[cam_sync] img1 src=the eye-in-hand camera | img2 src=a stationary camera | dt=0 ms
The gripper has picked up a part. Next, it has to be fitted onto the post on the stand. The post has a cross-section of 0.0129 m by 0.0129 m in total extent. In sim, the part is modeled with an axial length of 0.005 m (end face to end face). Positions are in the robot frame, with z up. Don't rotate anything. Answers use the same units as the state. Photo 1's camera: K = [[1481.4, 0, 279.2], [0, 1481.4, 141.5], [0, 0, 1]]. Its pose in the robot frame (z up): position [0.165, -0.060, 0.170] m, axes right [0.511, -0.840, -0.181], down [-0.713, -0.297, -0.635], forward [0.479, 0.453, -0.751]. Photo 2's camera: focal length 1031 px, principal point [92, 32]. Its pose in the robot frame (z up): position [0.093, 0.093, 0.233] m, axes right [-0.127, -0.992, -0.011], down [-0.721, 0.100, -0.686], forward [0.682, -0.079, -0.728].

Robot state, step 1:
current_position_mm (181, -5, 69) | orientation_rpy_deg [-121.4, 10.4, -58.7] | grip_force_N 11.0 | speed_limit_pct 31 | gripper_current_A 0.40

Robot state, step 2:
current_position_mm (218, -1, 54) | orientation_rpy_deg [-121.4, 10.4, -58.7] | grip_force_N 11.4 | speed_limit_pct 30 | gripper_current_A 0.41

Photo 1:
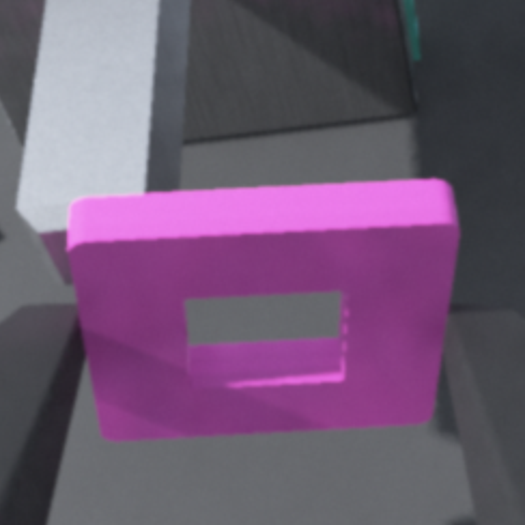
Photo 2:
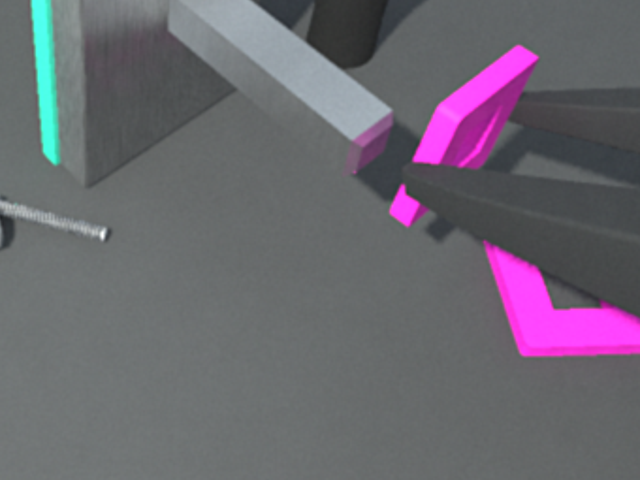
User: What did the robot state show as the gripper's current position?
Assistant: (218, -1, 54)
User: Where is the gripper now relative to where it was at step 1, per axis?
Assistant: (37, 4, -15)
